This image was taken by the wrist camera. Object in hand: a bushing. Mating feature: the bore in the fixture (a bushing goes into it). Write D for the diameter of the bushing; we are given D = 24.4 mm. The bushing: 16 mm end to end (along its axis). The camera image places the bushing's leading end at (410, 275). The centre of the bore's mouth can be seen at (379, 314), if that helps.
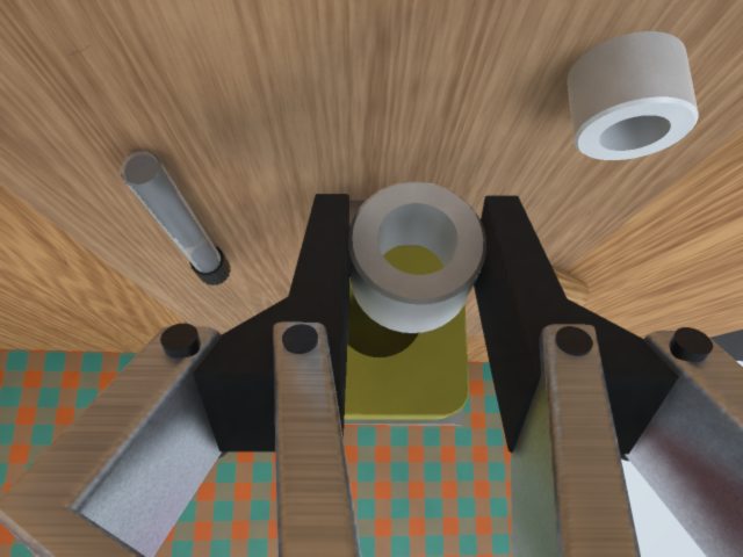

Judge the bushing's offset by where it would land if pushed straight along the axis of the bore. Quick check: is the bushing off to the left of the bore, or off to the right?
It's off to the right.
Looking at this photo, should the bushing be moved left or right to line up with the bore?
It should be moved left.
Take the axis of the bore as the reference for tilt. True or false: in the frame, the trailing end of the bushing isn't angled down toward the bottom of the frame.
True
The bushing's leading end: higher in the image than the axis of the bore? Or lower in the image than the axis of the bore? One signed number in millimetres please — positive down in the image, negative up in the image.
2.4
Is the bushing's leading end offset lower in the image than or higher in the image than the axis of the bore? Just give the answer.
Lower
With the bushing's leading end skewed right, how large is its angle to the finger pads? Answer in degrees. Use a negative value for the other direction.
0
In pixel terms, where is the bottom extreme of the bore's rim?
(379, 357)
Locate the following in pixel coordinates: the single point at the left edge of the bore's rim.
(335, 314)
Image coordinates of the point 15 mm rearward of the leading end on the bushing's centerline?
(417, 241)
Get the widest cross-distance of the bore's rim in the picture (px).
87 px
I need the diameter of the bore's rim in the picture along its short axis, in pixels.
84 px
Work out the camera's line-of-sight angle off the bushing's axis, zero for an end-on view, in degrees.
24°
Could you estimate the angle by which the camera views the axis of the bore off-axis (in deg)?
13°
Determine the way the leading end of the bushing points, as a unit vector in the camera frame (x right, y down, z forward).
[-0.01, 0.40, 0.92]
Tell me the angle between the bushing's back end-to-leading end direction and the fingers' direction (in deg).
66°
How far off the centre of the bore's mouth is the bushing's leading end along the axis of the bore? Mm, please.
Unclear when looking along the axis: probably 38 to 54 mm. A side view would settle it.
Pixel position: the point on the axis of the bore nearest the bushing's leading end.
(378, 264)
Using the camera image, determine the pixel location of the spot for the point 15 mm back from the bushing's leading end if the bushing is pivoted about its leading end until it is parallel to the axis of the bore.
(414, 250)
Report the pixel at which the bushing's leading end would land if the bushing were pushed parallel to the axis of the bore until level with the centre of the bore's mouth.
(402, 322)
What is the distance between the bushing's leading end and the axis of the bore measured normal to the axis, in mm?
7.0 mm
